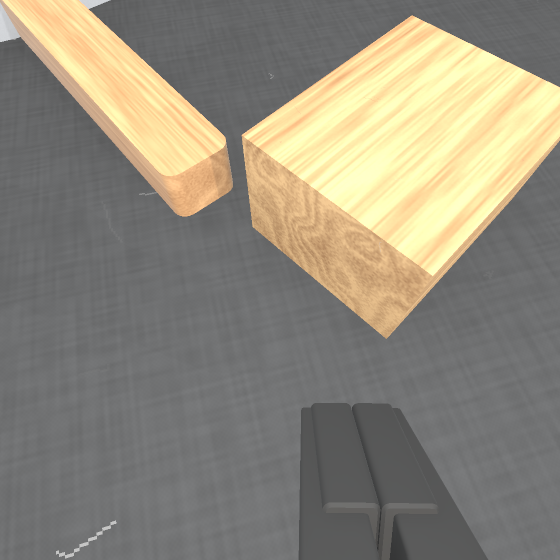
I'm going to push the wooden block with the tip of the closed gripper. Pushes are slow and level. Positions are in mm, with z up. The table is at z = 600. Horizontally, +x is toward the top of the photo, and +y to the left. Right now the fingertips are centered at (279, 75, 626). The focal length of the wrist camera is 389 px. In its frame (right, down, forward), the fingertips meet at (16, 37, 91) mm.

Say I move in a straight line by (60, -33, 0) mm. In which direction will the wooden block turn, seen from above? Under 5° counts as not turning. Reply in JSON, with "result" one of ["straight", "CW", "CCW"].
{"result": "CCW"}
